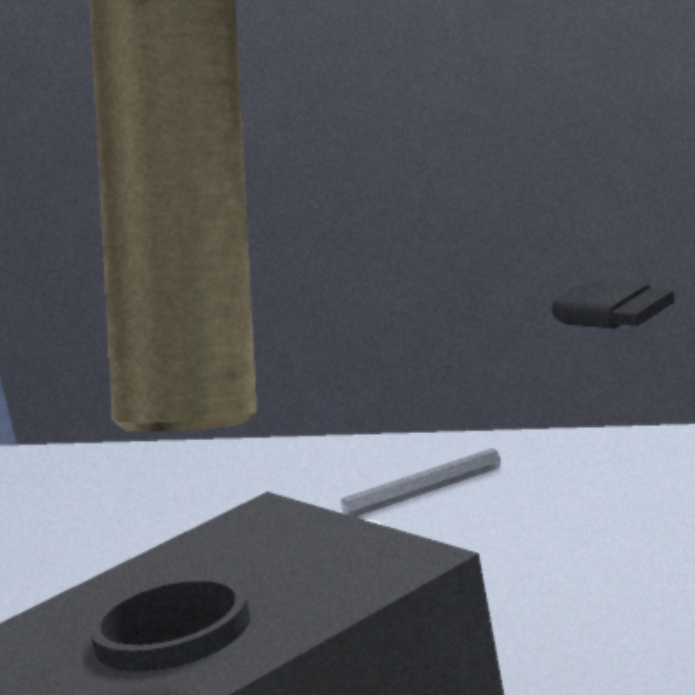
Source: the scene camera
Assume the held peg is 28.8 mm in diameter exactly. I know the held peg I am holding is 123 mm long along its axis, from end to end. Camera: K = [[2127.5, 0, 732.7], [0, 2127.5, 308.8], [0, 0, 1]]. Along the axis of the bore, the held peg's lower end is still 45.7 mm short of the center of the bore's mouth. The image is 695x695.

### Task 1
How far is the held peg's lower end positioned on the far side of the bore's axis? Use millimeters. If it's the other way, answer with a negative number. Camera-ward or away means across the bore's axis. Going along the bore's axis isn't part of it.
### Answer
-12.8

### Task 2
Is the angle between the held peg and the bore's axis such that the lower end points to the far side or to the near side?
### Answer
near side

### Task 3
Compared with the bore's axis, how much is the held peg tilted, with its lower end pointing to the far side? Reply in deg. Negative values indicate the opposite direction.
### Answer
-15

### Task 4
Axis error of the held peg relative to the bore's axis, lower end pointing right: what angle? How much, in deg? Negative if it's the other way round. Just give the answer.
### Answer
-10

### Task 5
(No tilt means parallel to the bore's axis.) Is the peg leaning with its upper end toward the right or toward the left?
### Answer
Its upper end is leaning toward the right.

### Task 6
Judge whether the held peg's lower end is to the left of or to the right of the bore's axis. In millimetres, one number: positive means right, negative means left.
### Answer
12.0

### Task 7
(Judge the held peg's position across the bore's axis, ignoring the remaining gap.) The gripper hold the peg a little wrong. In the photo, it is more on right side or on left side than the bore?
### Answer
Right side

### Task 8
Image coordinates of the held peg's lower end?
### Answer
[185, 424]

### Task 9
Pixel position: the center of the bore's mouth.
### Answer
[168, 612]

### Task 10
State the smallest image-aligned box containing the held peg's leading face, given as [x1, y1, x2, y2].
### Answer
[123, 418, 247, 431]

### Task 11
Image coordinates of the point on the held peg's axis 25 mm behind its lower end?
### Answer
[179, 303]

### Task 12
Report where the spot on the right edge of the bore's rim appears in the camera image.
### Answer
[235, 595]

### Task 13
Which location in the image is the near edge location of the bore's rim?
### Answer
[173, 640]

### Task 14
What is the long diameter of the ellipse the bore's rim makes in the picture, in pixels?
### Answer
139

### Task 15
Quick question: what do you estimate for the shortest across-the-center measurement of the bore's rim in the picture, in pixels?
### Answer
55

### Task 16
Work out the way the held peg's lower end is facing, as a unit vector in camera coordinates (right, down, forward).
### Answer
[0.04, 1.00, 0.05]

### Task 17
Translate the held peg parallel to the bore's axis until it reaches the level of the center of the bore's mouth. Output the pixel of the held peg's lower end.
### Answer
[230, 622]
